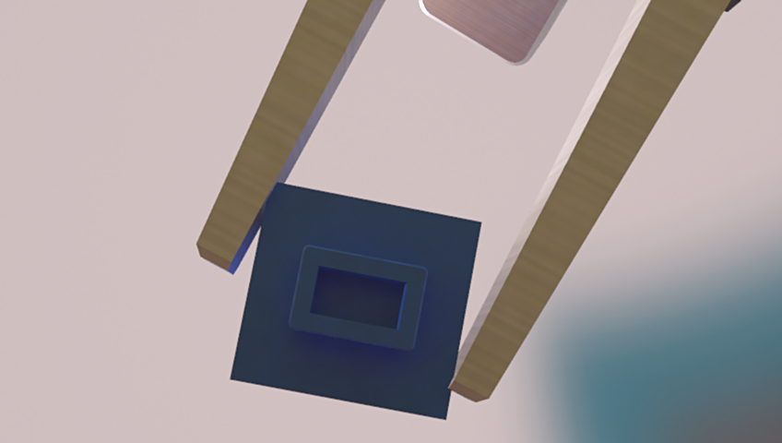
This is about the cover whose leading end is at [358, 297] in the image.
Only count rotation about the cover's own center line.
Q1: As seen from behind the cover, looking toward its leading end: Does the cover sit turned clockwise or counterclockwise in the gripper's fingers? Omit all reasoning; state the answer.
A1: Clockwise

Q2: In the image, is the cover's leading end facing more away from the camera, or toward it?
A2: Toward

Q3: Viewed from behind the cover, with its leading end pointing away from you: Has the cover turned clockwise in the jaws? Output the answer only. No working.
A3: Yes

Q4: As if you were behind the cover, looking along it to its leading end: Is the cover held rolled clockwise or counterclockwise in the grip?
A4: Clockwise

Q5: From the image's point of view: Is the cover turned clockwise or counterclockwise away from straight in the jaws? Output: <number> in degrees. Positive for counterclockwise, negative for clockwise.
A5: 17.0
